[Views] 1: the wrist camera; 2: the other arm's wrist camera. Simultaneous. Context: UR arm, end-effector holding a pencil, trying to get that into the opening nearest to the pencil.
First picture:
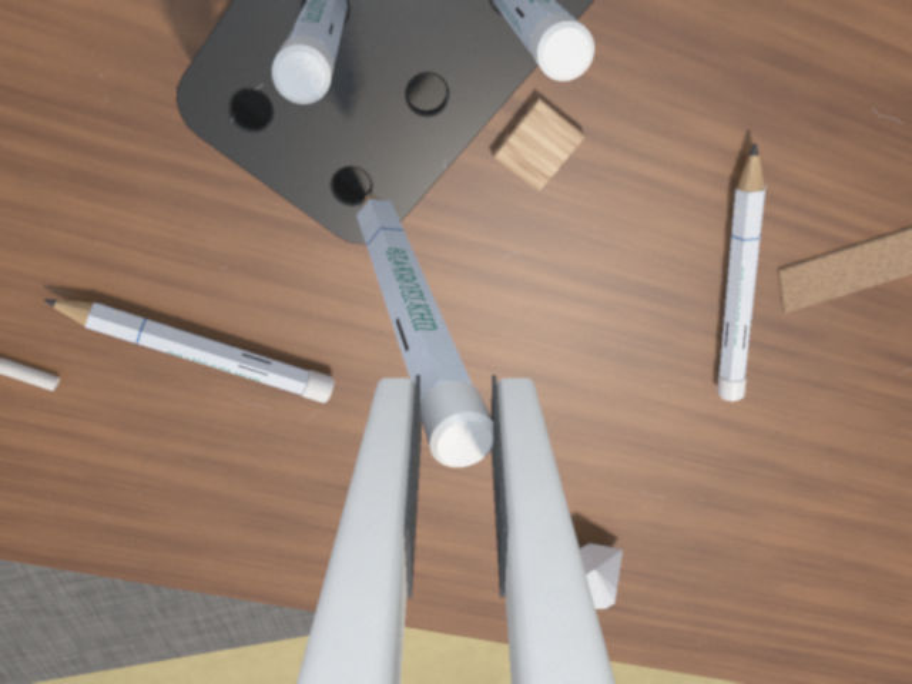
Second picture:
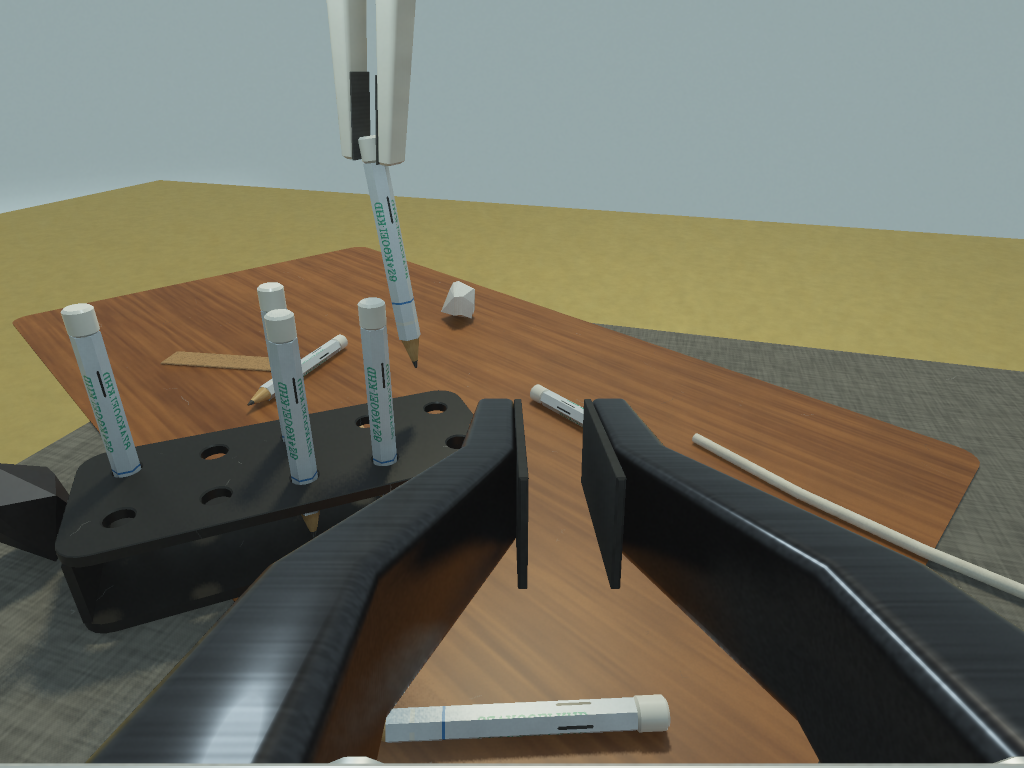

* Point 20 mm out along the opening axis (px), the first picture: (349, 212)
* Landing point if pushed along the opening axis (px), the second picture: (418, 410)
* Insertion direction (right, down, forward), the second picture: [-0.01, 0.90, 0.44]
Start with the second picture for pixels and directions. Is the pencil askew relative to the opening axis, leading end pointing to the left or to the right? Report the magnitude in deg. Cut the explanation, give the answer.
Right, 7 degrees
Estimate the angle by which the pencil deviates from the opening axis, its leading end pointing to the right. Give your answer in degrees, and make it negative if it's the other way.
7
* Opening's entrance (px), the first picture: (351, 186)
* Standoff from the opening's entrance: 24 mm
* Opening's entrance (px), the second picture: (435, 407)
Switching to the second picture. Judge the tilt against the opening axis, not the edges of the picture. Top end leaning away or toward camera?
away
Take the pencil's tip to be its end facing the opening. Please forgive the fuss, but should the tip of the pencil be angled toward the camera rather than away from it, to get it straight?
No
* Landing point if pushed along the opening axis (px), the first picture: (370, 163)
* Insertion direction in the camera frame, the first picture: [-0.08, -0.53, 0.85]
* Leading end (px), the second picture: (416, 367)
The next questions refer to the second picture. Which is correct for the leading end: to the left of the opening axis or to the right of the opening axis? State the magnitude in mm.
Left, 9 mm
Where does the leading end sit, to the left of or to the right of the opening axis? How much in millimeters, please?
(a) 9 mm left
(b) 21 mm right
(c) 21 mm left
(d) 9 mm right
a
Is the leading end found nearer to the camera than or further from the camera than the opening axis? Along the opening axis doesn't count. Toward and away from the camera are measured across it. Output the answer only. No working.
Nearer
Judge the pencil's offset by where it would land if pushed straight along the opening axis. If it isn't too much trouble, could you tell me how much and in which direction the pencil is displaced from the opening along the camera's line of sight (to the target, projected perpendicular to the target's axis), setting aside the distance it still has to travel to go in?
2 mm toward the camera
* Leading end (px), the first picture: (368, 194)
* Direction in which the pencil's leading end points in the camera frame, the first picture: [-0.23, -0.51, 0.83]
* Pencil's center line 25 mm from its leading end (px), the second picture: (406, 319)
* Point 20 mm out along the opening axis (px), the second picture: (433, 372)
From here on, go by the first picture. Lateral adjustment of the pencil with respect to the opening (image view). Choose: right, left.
Left
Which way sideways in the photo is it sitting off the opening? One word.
right
